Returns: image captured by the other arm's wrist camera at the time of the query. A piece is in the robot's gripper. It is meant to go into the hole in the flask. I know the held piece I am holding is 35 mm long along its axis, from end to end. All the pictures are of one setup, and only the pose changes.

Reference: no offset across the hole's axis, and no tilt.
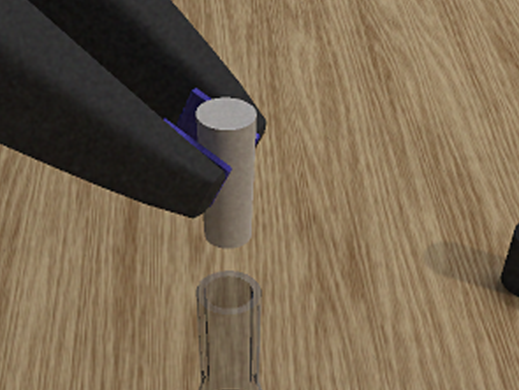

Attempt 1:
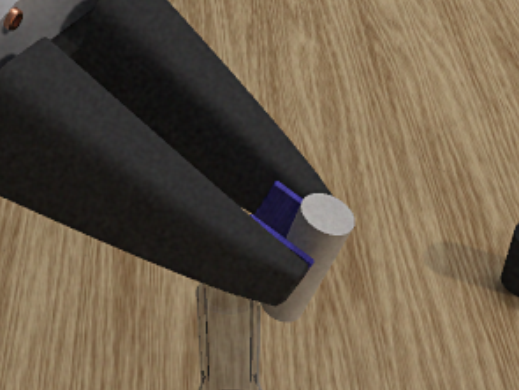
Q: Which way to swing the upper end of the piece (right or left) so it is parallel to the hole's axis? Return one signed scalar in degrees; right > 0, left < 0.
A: -17

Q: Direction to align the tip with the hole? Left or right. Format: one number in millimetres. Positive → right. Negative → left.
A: -14.6

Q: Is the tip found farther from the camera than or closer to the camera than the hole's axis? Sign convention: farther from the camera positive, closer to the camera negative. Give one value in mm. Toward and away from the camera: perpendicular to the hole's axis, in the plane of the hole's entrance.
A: -6.8

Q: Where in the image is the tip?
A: (281, 304)

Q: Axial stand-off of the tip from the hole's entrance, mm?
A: 2.0 mm

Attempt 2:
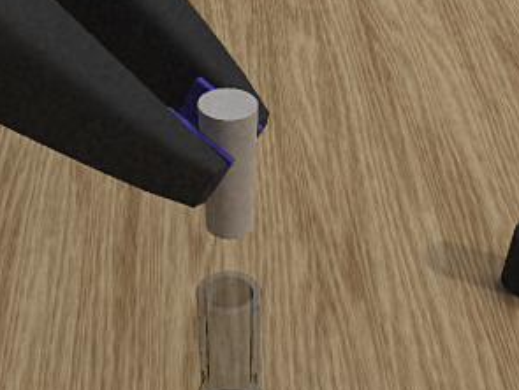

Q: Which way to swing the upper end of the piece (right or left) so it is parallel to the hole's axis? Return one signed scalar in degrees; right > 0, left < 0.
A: 0

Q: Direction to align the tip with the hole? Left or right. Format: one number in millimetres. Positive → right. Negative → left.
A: -0.4

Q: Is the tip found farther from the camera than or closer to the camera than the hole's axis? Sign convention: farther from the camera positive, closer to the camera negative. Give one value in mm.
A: 2.3

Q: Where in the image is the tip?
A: (229, 224)

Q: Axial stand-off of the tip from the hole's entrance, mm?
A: 21.6 mm

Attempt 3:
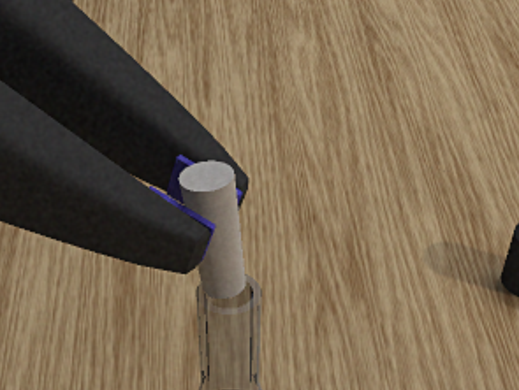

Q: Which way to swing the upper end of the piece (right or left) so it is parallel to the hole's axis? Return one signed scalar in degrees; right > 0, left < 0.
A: 6

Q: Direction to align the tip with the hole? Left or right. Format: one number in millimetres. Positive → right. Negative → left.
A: 1.3

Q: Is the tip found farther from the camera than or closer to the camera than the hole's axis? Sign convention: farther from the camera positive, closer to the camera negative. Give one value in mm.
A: 1.8

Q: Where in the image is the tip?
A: (223, 284)

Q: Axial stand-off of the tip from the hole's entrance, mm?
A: 1.1 mm

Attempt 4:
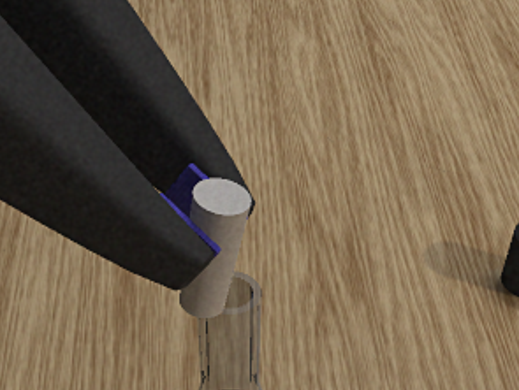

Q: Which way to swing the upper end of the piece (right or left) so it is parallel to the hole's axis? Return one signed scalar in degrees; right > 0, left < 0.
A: -10

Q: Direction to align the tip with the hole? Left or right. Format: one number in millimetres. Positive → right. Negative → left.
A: 7.4

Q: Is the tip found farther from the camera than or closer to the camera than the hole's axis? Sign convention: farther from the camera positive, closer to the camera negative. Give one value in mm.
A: -9.2

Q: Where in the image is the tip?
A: (201, 302)

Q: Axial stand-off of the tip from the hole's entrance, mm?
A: 5.0 mm

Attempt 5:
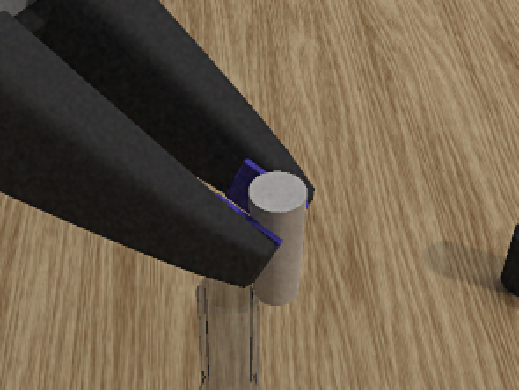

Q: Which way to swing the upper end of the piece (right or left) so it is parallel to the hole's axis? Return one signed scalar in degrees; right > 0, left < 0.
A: 1

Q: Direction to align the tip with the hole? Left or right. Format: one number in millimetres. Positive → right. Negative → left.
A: -12.9

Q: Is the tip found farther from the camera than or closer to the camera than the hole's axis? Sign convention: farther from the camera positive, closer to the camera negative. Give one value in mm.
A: -4.7

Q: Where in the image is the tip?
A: (275, 288)

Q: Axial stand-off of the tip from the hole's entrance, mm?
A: 5.9 mm

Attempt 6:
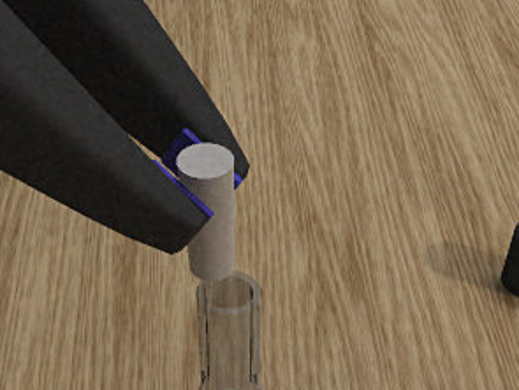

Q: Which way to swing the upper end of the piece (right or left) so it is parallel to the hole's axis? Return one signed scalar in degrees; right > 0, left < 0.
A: 1

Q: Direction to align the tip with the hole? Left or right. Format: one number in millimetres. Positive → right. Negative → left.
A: 4.5

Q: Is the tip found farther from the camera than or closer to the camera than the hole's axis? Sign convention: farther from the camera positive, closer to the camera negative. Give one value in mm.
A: 3.2

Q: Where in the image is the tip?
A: (211, 265)

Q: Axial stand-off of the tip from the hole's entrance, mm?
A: 6.9 mm

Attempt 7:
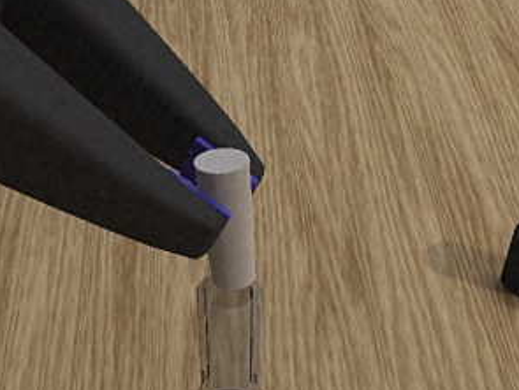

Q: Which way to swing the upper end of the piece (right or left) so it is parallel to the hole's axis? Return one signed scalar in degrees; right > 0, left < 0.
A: 5

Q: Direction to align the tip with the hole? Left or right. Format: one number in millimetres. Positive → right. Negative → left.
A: -1.4

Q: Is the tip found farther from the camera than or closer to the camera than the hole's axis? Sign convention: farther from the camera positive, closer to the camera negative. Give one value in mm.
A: 2.0

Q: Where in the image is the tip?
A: (233, 277)

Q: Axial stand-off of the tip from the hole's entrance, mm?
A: 3.7 mm
